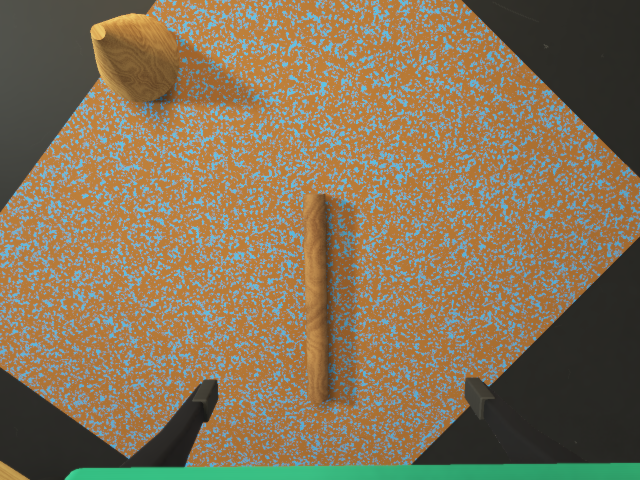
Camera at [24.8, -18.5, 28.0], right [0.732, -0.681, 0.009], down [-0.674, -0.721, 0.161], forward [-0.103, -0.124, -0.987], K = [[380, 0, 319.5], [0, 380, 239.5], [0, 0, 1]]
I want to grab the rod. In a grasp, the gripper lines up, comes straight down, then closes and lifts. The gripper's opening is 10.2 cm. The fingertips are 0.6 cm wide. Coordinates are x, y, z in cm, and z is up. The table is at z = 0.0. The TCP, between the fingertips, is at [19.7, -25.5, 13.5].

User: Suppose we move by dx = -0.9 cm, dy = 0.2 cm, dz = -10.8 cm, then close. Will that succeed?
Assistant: No.
